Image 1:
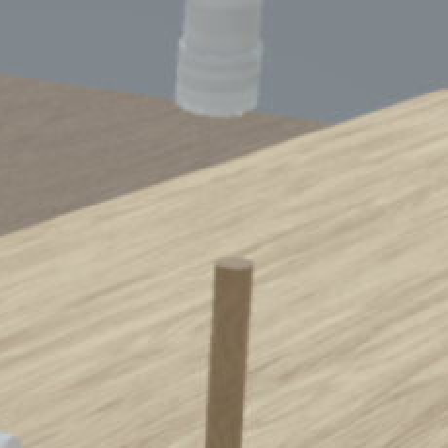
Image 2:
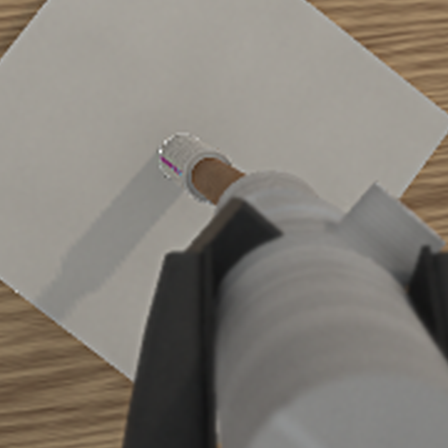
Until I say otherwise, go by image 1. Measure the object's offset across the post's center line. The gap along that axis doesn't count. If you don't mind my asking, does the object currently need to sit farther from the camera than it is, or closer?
farther

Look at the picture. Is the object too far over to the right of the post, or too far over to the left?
left

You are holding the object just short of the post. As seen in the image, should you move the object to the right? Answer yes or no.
Yes

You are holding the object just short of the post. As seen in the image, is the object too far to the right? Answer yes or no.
No

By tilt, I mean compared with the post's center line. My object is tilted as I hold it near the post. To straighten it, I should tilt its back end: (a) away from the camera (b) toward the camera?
a

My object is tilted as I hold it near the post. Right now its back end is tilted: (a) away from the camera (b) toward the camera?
b
